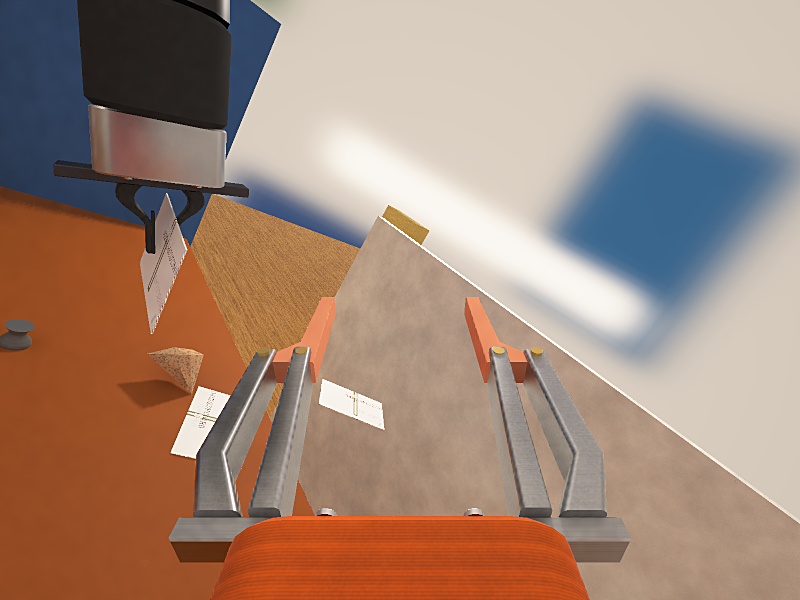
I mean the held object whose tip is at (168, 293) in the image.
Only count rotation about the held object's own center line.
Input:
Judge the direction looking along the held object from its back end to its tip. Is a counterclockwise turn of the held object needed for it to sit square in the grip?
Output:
No

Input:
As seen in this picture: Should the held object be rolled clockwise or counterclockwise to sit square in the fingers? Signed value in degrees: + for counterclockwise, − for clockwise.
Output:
17
